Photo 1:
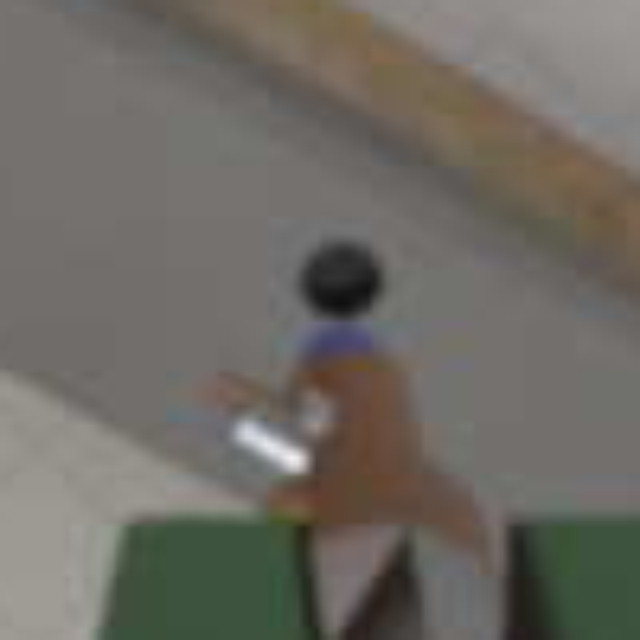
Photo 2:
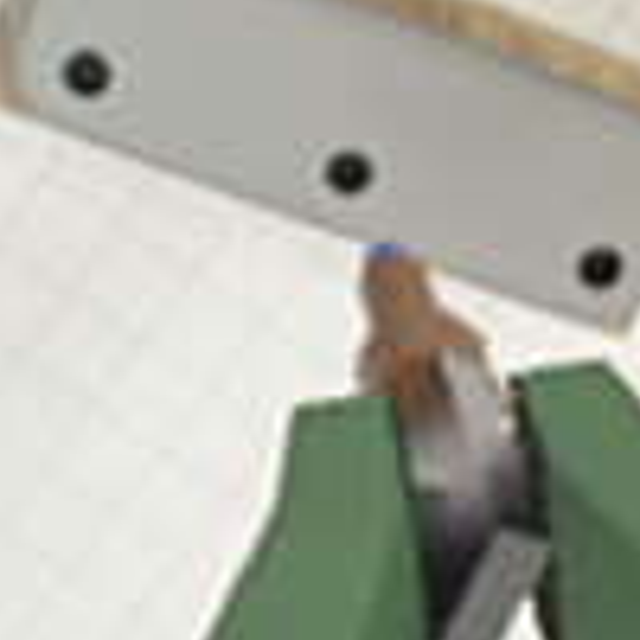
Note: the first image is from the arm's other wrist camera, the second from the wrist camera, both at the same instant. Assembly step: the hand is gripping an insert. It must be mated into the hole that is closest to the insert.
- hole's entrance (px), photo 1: [341, 281]
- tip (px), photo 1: [342, 368]
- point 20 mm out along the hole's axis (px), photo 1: [364, 392]
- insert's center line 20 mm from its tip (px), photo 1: [361, 491]
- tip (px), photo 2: [386, 264]
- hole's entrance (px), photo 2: [349, 173]
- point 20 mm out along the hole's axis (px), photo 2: [361, 223]
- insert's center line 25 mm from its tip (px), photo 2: [414, 353]
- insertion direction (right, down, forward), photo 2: [0.01, -0.42, 0.91]
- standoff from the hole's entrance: 24.7 mm
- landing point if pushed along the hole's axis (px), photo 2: [368, 199]
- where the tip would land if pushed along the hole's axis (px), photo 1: [315, 232]
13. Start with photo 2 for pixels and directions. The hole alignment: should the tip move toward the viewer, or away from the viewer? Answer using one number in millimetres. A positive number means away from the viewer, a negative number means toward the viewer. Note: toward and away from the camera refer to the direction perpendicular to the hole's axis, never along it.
-3.8
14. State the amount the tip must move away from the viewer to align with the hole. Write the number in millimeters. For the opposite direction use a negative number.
-3.8
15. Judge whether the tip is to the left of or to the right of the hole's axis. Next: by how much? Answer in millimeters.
1.5 mm right
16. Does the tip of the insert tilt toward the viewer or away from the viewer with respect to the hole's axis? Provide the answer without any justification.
toward
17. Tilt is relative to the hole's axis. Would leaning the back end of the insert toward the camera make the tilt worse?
No
